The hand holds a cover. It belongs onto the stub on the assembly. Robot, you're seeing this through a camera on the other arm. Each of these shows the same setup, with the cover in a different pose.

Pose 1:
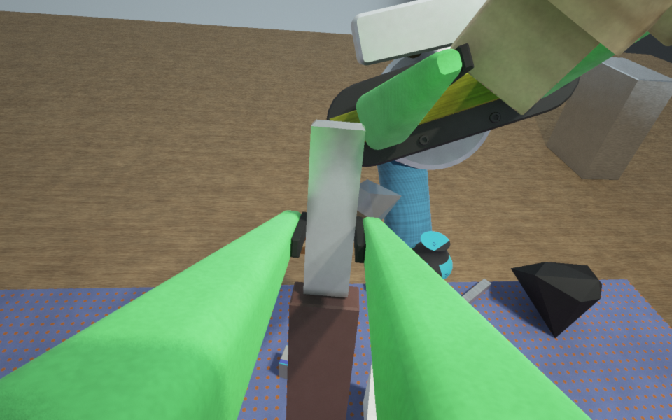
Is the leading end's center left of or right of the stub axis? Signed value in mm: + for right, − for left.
32.4

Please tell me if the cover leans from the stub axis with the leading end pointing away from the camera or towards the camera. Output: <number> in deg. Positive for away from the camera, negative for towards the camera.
16

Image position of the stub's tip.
[338, 122]

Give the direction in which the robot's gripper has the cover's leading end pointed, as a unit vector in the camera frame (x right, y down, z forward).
[-0.49, 0.60, 0.63]

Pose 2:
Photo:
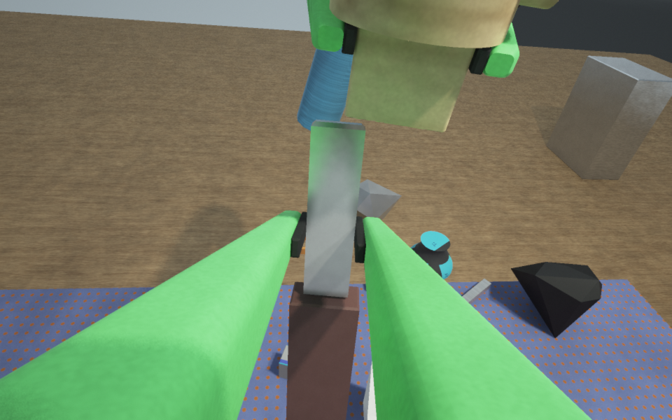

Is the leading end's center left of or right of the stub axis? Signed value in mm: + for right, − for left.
12.4

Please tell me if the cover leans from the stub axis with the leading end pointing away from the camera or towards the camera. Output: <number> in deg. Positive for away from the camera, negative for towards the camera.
18

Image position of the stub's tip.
[338, 122]

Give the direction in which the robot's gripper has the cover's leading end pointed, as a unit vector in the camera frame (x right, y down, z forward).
[-0.13, 0.73, 0.67]

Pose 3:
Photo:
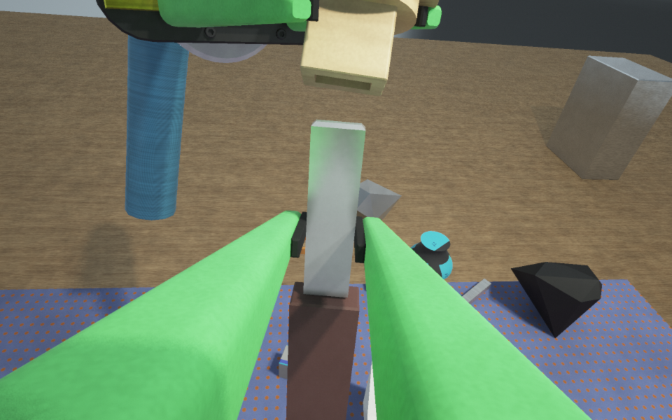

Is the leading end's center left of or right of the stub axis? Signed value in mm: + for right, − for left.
0.2

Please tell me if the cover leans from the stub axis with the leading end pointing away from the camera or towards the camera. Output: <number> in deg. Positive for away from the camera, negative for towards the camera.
-27

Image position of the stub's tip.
[338, 122]

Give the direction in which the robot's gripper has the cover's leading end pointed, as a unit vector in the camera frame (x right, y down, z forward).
[-0.14, 0.99, -0.05]

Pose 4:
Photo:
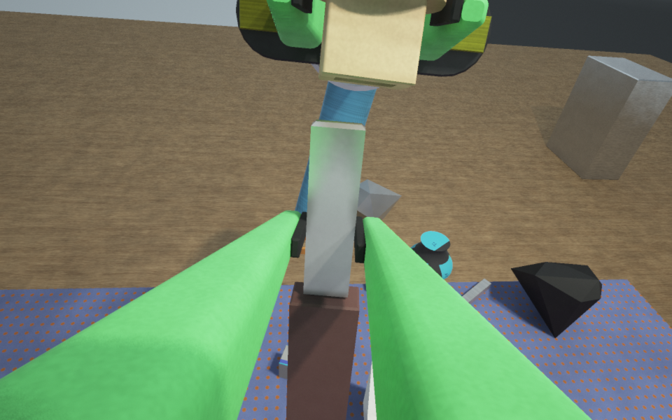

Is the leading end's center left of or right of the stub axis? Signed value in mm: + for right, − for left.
5.3

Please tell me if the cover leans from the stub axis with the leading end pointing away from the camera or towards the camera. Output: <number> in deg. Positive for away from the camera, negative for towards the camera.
-13

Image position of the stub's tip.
[338, 122]

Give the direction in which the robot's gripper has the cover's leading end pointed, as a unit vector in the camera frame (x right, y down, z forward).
[-0.11, 0.97, 0.19]

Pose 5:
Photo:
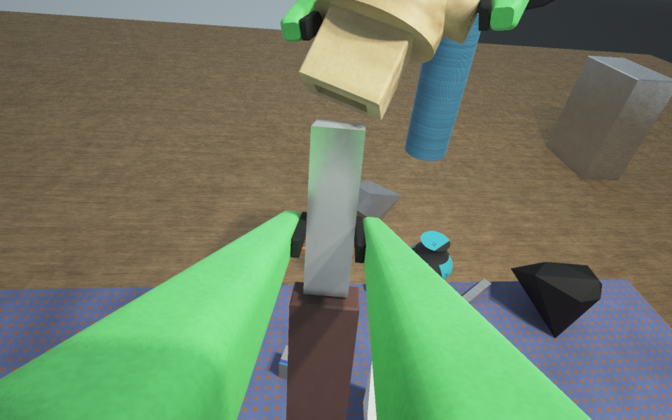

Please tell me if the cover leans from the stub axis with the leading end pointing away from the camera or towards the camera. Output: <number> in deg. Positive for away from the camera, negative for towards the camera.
-25

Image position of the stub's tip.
[338, 122]

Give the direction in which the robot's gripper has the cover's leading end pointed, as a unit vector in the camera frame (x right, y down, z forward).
[-0.43, 0.90, -0.02]

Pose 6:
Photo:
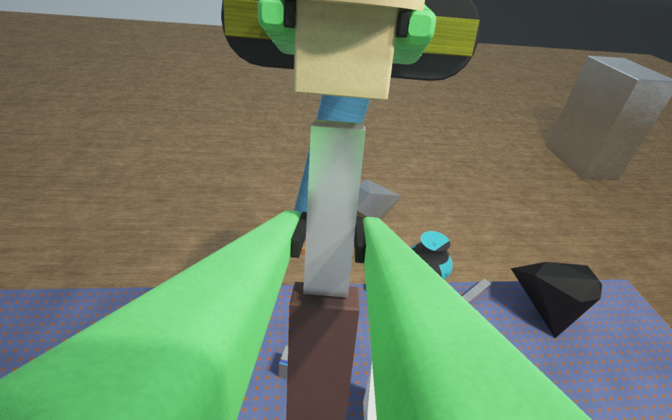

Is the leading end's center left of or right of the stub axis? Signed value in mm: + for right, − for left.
0.0

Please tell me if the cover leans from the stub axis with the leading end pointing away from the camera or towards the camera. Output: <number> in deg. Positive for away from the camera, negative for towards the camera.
0

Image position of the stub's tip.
[338, 122]

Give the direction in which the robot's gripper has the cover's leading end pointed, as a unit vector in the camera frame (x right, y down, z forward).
[-0.08, 0.91, 0.41]

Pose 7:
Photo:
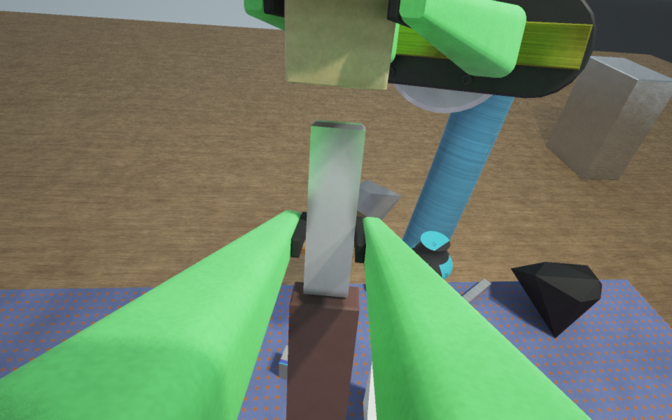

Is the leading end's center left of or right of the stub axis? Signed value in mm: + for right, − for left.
-1.2

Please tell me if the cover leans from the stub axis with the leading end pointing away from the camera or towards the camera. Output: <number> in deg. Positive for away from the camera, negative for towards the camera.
9

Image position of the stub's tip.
[338, 122]

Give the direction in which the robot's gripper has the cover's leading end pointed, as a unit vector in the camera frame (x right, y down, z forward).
[-0.07, 0.83, 0.55]

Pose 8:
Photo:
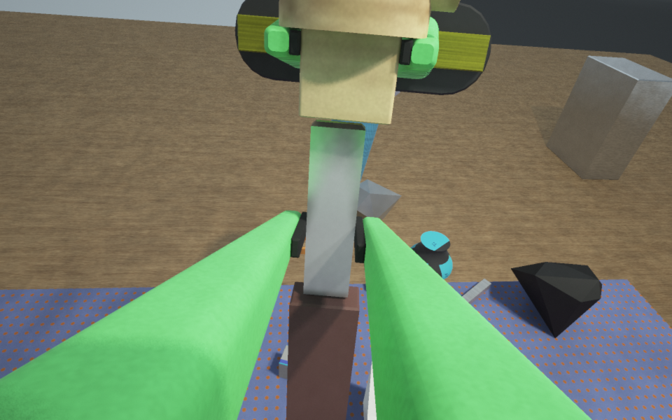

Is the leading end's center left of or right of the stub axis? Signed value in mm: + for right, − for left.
1.5

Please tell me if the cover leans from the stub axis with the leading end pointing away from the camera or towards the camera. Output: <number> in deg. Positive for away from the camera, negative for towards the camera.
0

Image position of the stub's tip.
[338, 122]

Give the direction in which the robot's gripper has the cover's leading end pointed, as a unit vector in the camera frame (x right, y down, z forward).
[-0.08, 0.91, 0.41]
